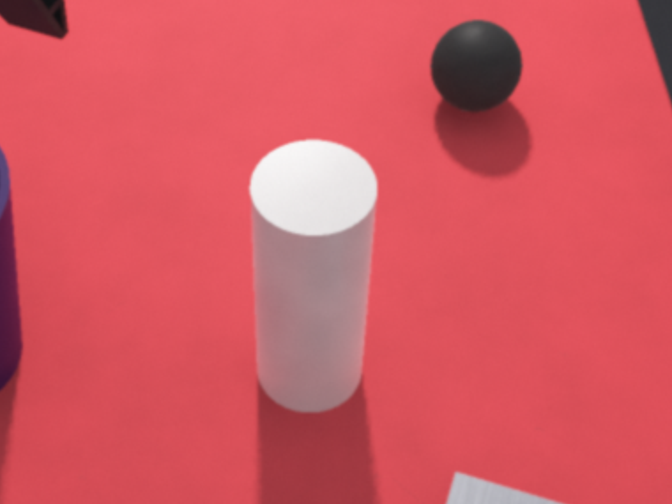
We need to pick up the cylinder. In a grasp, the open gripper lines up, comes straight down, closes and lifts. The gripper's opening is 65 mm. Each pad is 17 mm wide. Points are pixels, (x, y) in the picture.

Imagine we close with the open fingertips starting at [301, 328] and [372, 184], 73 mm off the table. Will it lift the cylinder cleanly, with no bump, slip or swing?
Yes.
